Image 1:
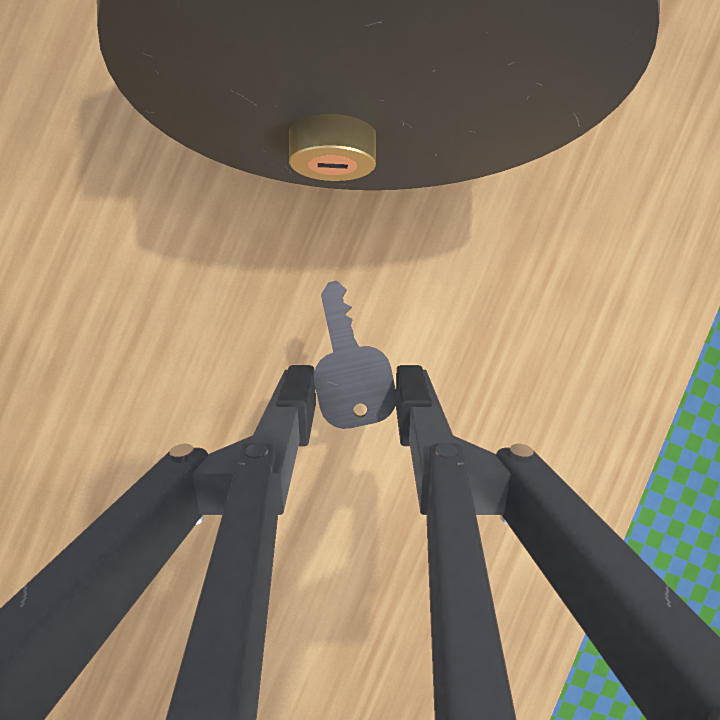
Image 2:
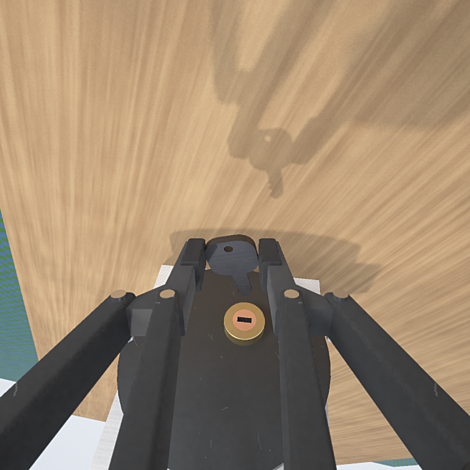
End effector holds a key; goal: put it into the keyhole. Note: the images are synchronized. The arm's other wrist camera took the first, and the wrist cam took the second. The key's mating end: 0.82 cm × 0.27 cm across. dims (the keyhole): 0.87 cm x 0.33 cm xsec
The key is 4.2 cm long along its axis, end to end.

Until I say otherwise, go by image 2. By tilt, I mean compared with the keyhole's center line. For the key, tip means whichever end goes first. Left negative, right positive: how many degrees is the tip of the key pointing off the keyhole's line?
12.3°
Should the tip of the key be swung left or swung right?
It should be swung left.
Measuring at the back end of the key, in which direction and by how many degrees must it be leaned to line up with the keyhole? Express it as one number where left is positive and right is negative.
-12.3°
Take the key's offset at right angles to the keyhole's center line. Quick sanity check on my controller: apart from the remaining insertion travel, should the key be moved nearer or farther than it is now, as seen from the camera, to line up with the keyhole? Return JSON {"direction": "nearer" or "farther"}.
{"direction": "farther"}
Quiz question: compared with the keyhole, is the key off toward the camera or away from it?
Toward it
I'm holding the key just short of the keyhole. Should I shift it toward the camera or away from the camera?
I should shift it away from the camera.
